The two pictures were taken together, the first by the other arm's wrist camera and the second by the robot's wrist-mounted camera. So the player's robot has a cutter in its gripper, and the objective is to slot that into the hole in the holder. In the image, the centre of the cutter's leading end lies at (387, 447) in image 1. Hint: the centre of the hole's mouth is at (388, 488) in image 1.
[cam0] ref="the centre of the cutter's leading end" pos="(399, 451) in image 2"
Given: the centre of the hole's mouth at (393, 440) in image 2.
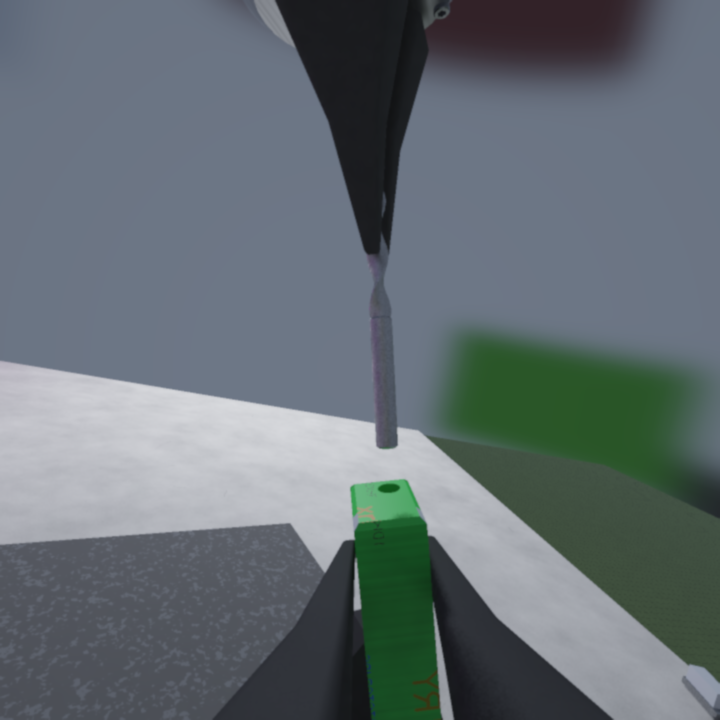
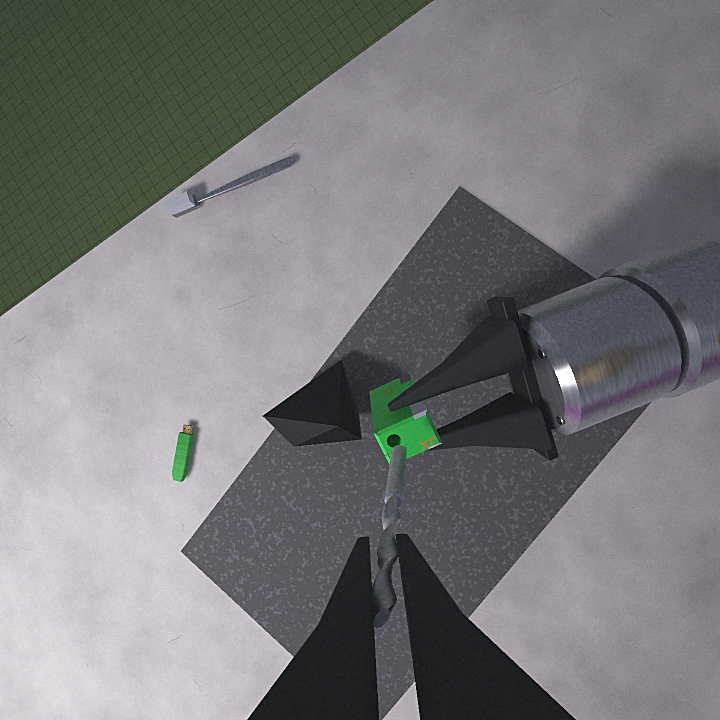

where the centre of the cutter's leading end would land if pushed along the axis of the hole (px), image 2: (396, 439)
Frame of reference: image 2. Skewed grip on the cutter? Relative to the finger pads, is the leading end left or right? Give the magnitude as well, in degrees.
9° right
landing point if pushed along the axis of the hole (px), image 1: (390, 490)
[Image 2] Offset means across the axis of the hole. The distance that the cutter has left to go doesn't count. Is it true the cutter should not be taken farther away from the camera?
No
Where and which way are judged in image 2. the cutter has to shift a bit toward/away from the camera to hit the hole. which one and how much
away, 1 mm
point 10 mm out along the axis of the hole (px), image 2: (395, 450)
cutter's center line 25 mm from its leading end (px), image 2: (396, 481)
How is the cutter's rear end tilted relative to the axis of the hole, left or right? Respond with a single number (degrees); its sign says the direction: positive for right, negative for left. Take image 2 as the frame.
-9
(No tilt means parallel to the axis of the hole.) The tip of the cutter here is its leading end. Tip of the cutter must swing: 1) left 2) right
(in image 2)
1
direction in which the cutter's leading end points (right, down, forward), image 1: [0.05, 1.00, -0.02]
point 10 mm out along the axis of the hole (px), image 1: (386, 456)
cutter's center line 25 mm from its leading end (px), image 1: (382, 363)
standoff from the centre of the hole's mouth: 13 mm
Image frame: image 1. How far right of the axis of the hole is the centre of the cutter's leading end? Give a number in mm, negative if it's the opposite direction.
0
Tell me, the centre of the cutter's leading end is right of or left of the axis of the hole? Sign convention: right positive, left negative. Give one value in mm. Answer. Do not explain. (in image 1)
0
